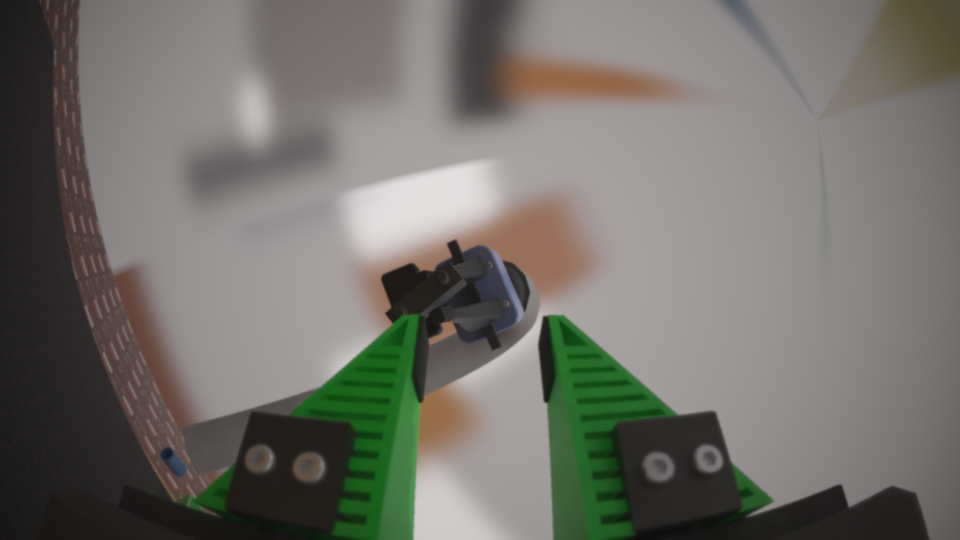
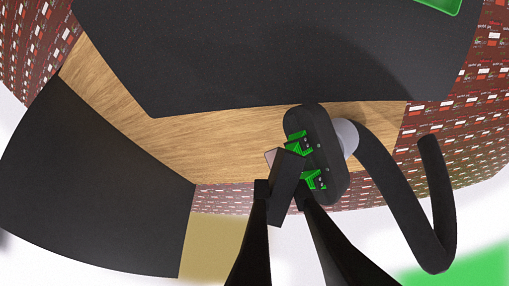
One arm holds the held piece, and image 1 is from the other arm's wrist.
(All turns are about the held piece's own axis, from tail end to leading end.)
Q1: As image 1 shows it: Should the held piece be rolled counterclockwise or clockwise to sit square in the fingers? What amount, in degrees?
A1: 16° clockwise

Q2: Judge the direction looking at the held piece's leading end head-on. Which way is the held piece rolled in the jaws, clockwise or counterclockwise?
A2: Counterclockwise

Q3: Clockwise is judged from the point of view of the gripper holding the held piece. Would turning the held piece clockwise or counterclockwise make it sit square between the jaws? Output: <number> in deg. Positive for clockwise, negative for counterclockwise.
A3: -16

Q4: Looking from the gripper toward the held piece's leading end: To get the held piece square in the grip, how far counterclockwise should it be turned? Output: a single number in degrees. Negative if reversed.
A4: 16

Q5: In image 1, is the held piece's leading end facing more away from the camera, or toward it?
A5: Toward
